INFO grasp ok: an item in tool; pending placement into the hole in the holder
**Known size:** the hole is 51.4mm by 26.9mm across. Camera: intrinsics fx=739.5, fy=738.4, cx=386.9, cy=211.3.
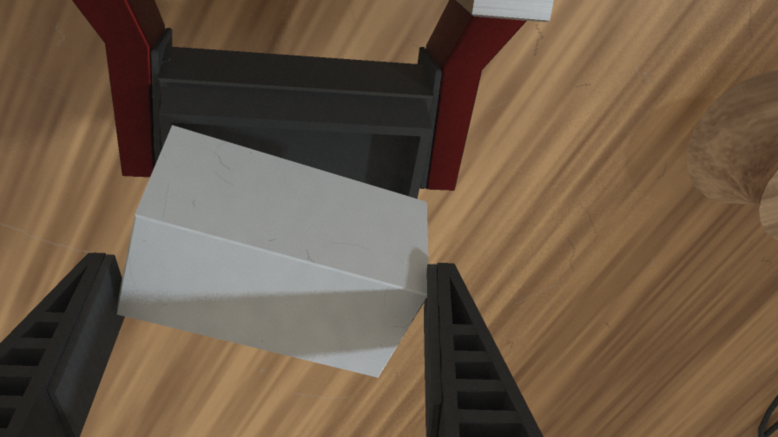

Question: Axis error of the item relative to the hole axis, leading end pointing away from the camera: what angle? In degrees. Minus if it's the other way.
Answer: 0
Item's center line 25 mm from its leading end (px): [269, 305]

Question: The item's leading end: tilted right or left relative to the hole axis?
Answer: Right

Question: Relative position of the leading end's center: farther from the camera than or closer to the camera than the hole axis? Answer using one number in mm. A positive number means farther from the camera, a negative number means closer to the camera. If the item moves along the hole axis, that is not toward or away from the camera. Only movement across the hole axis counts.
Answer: -3.6

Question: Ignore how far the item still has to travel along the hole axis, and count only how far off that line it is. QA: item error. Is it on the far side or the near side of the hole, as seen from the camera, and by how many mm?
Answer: Near side, 3.6 mm
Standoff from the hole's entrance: 14.2 mm
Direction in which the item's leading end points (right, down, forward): [0.02, -0.66, 0.75]
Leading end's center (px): [286, 211]

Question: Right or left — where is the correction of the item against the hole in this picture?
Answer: Right
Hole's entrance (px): [295, 179]
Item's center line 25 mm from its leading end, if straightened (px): [285, 306]
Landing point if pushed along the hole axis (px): [287, 166]

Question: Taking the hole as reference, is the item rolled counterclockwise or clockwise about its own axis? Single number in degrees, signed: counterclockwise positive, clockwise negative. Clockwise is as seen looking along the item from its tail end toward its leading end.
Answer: -13

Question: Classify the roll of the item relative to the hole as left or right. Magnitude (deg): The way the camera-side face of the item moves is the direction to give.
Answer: Right, 13°

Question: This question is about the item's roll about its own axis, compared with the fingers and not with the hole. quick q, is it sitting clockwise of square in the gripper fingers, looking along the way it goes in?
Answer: yes

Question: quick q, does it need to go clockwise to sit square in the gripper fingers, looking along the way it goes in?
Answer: no
